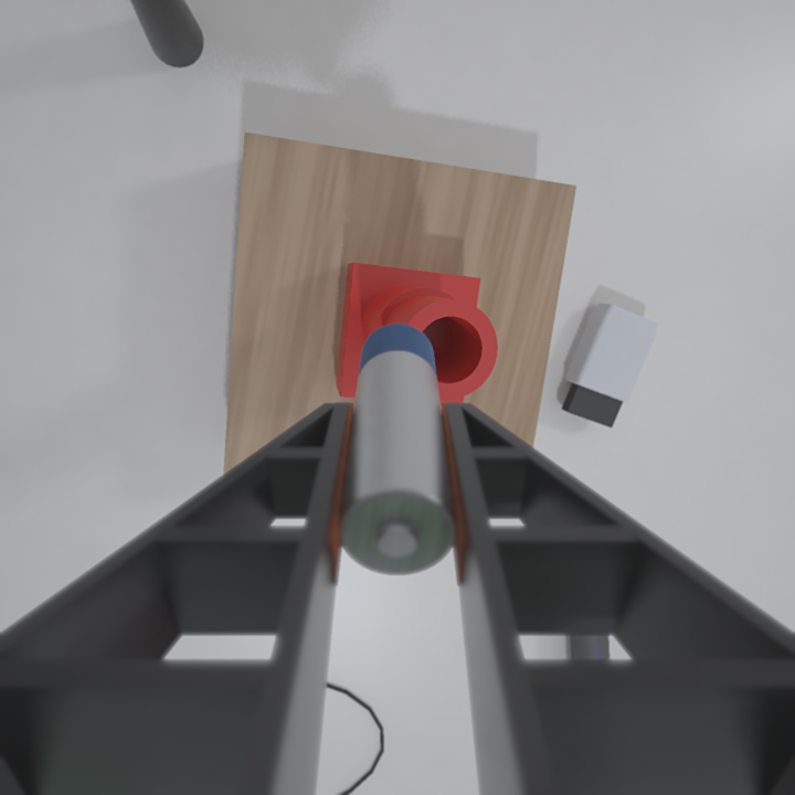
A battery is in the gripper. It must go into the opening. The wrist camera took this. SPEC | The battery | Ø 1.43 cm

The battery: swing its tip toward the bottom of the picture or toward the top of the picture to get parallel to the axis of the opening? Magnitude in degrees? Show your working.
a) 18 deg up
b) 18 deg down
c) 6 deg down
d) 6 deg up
Tip at [397, 356]
50 mm back along its center line: [397, 536]
If it were straight, that would be at [470, 415]
The difference has a component of 125.7 px toward the bottom of the picture
At about 8.11 px/mm, that's 125.7 / 8.11 = 15.5 mm
Its rear end leans asin(15.5 / 50) = 18° that way, so its tip points toward the top of the picture
Final answer: b
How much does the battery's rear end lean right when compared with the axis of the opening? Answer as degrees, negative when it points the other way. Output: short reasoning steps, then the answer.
Tip at [397, 356]
50 mm back along its center line: [397, 536]
If it were straight, that would be at [470, 415]
The difference has a component of 65.7 px left
At about 8.34 px/mm, that's 65.7 / 8.34 = 7.9 mm
Its rear end leans asin(7.9 / 50) = 9° that way, so its tip points right
Final answer: -9
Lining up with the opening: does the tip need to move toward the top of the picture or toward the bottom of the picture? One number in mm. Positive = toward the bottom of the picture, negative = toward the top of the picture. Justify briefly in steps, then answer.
Tip at [397, 356], opening at [449, 350]
Gap along the axis ≈ 14.6 mm
Pushed straight in, it lands at [386, 347]
Its miss has a component of 3.9 px toward the top of the picture
Scale that way ≈ 4.45 px/mm
Offset = 3.9 / 4.45 = 0.9 mm
Final answer: +0.9
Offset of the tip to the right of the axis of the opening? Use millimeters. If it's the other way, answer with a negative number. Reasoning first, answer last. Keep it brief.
Tip at [397, 356], opening at [449, 350]
Gap along the axis ≈ 14.6 mm
Pushed straight in, it lands at [386, 347]
Its miss has a component of 63.3 px left
Scale that way ≈ 4.38 px/mm
Offset = 63.3 / 4.38 = 14.5 mm
Final answer: -14.5
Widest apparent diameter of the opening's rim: 68 px
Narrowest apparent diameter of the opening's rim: 64 px
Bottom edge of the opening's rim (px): [449, 383]
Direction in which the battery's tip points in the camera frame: [0.00, -0.50, 0.87]
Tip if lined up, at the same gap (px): [468, 359]
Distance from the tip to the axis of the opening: 14.5 mm
